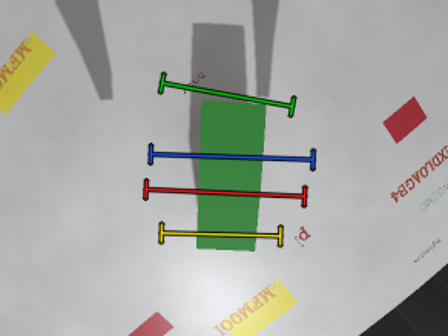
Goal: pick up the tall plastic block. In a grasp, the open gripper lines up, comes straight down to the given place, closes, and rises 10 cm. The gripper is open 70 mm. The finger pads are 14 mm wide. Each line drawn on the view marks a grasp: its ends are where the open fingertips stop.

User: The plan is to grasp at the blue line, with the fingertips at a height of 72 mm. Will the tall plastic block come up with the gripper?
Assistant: No.
